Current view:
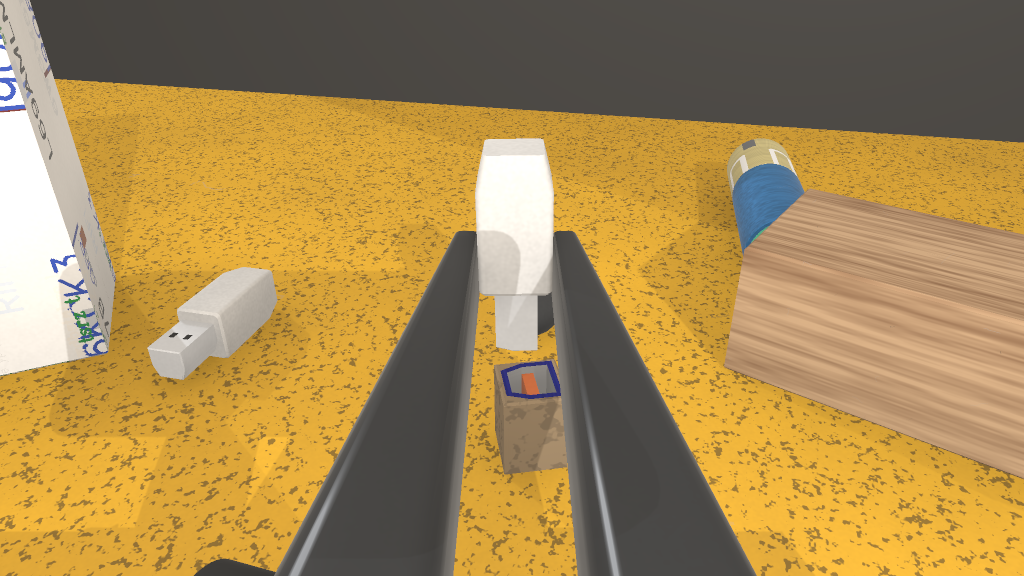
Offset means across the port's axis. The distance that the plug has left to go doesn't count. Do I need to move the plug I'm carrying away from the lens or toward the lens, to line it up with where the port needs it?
I need to move it toward the lens.
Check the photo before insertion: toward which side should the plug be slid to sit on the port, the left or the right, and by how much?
The right, 3 mm
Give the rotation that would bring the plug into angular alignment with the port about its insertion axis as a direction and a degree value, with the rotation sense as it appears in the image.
anticlockwise 9 deg
